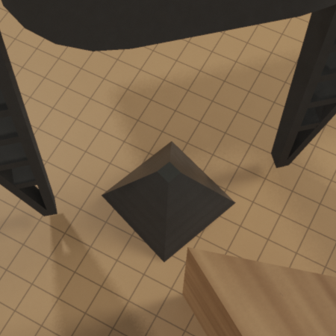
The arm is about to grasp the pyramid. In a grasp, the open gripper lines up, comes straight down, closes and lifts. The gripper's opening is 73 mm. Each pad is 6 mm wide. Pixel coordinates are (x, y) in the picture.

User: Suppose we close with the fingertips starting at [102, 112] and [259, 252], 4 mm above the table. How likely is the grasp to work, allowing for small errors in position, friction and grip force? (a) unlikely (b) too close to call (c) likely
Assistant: b
